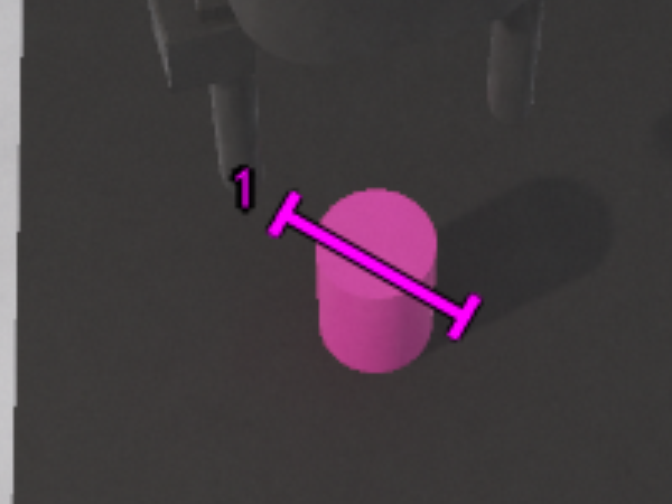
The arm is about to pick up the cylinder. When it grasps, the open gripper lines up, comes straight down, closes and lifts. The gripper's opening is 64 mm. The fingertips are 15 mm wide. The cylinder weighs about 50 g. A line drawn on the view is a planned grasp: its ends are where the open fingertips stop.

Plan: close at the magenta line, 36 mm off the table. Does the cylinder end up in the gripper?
Yes.
